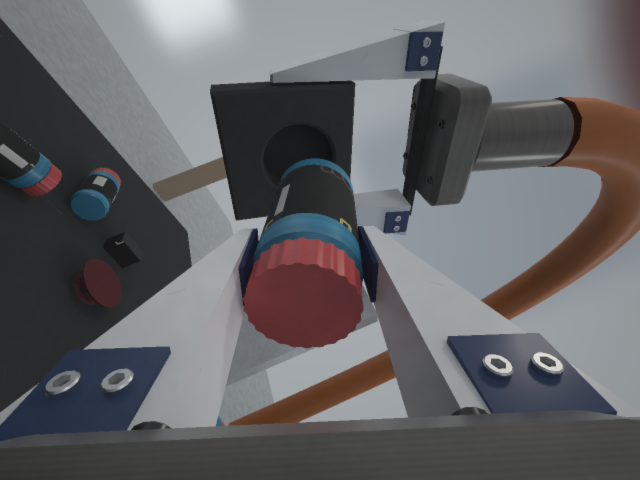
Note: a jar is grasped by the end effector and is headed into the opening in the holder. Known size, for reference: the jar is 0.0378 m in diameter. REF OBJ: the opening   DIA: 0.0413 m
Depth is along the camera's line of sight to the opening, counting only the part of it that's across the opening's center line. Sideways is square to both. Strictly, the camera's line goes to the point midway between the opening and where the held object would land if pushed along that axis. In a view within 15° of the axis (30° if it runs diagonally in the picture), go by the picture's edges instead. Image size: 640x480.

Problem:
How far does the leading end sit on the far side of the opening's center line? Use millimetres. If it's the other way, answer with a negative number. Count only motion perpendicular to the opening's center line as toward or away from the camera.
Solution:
4
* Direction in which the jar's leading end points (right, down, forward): [0.04, -0.56, 0.83]
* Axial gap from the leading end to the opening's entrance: 34 mm
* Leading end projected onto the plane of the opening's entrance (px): (303, 166)
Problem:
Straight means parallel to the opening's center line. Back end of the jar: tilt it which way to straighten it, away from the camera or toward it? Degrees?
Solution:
Away from the camera, 8°
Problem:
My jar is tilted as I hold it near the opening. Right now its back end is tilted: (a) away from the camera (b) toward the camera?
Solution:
b
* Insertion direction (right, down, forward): [-0.23, -0.58, 0.78]
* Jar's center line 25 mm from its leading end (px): (313, 218)
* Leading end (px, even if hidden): (315, 193)
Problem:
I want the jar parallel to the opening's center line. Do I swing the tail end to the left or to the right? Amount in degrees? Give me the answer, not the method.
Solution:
Right, 13°
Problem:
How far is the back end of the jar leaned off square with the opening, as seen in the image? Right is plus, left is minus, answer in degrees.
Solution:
-13°
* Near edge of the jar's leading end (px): (302, 163)
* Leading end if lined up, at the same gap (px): (311, 187)
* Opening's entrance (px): (299, 161)
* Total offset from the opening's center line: 4 mm
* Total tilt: 16°
